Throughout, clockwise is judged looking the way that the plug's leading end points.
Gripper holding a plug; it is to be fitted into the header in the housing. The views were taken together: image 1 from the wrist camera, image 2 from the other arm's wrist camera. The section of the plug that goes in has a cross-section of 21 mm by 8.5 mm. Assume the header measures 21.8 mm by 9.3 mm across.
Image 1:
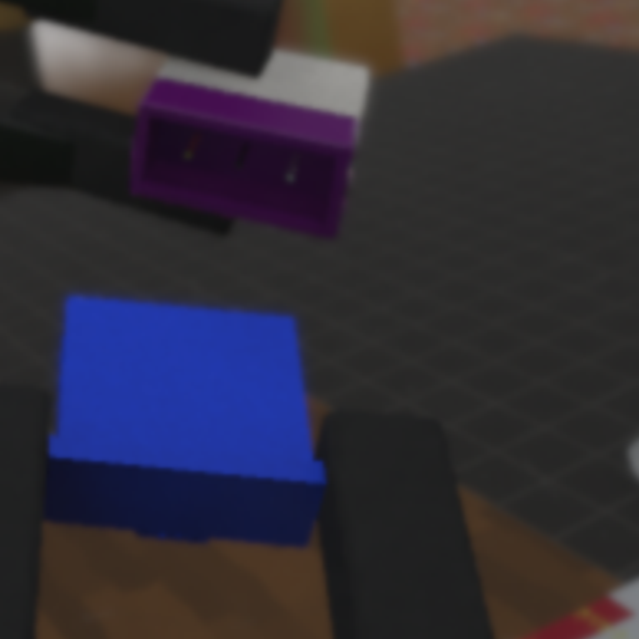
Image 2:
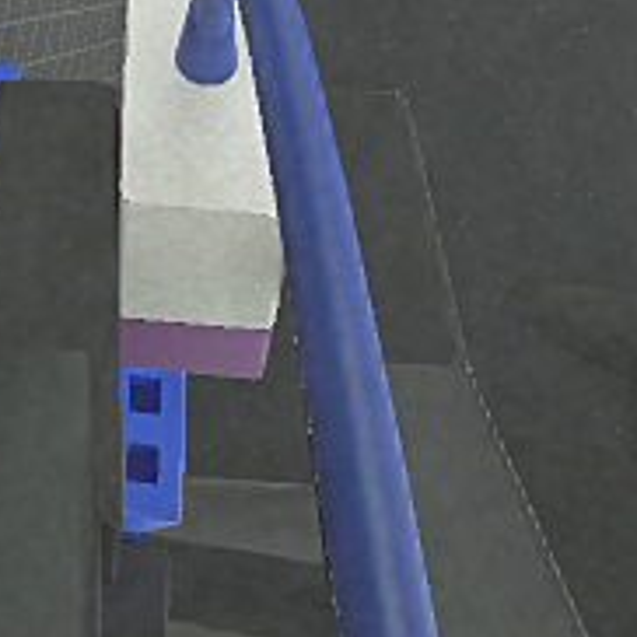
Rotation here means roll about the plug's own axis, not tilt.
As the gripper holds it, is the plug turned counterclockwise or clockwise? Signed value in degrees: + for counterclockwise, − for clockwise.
-2
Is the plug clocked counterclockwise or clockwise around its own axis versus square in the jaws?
clockwise
